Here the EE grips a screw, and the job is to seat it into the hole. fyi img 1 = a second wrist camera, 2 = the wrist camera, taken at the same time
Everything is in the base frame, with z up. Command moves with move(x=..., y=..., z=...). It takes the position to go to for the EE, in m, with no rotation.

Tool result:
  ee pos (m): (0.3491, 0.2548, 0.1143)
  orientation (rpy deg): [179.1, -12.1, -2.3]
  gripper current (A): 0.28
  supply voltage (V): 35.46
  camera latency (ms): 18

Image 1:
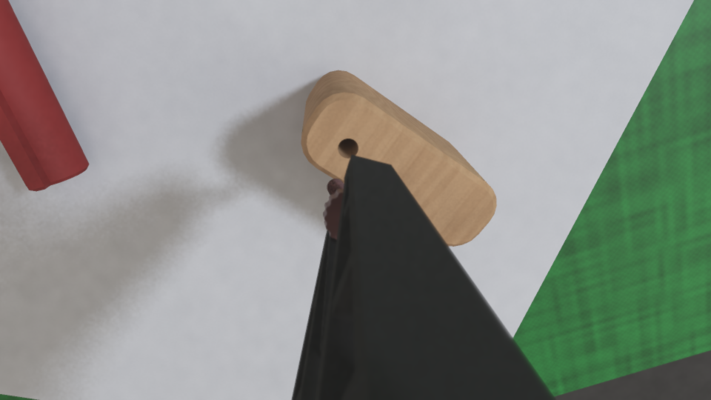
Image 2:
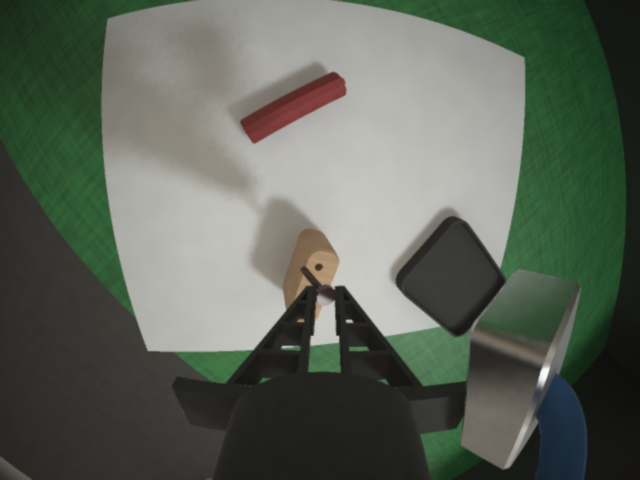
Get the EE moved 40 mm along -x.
move(x=0.3091, y=0.2548, z=0.1143)
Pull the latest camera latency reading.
18 ms
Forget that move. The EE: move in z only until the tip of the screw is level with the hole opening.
move(x=0.3491, y=0.2548, z=0.1111)
